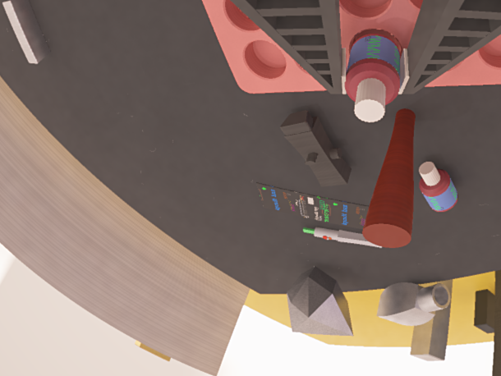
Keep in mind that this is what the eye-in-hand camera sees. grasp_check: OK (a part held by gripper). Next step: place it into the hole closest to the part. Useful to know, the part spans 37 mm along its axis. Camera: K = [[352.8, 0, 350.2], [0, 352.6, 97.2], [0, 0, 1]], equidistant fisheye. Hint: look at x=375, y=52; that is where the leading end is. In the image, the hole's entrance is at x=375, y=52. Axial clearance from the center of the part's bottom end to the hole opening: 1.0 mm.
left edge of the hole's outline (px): x=350, y=45
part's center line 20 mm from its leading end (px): x=372, y=80
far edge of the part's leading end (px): x=370, y=68
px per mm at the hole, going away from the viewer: 2.0
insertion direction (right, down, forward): [0.21, -0.62, 0.76]
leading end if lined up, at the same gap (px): x=375, y=53
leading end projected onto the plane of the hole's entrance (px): x=375, y=51
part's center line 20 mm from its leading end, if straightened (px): x=367, y=79
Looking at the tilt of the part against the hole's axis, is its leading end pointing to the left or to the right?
left
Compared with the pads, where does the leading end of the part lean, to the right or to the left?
right
